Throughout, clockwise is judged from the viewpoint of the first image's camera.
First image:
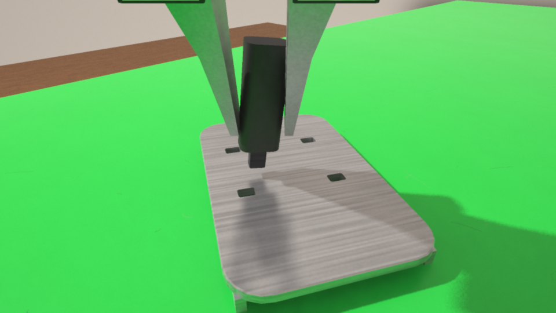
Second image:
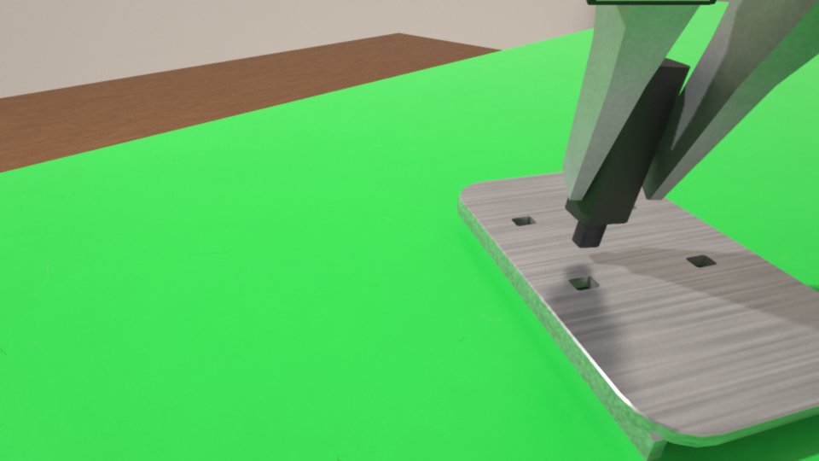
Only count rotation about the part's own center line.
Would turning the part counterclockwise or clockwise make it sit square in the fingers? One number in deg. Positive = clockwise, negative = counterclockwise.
15
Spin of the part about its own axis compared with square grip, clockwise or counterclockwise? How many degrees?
15 degrees counterclockwise
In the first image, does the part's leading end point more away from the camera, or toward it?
Away
